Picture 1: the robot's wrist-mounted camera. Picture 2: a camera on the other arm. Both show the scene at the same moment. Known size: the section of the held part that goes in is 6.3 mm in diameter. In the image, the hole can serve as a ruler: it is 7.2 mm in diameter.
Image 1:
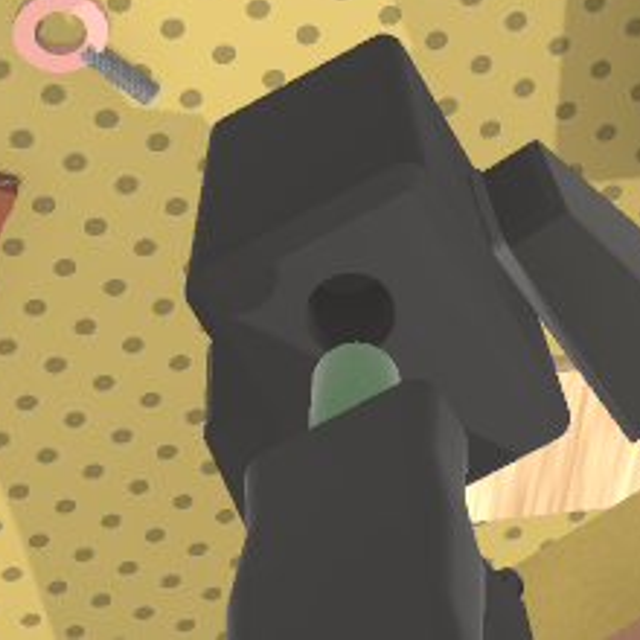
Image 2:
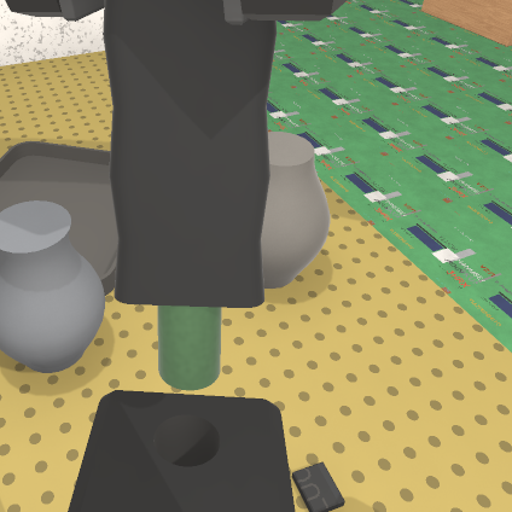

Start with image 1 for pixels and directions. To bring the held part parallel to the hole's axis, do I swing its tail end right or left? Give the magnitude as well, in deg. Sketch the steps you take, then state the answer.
Leading end at x=356, y=381
20 mm back along its center line: x=355, y=573
If it were straight, that would be at x=370, y=586
The difference has a component of 14.6 px left
At about 17.46 px/mm, that's 14.6 / 17.46 = 0.8 mm
Its tail end leans asin(0.8 / 20) = 2° that way, so its leading end points right
Answer: 2° right

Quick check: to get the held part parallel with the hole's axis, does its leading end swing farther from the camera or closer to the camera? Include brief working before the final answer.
Leading end at x=356, y=381
20 mm back along its center line: x=355, y=573
If it were straight, that would be at x=370, y=586
The difference has a component of 13.9 px closer to the camera
At about 15.11 px/mm, that's 13.9 / 15.11 = 0.9 mm
Its tail end leans asin(0.9 / 20) = 3° that way, so its leading end points farther from the camera
Answer: closer
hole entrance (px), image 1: x=350, y=314
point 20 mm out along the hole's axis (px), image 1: x=361, y=483
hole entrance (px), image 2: x=186, y=439
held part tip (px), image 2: x=189, y=371
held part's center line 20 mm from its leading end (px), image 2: x=189, y=185
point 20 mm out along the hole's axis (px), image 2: x=190, y=276
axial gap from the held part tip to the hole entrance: 8.9 mm
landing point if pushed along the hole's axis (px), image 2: x=187, y=439
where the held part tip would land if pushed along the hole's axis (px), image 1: x=351, y=314
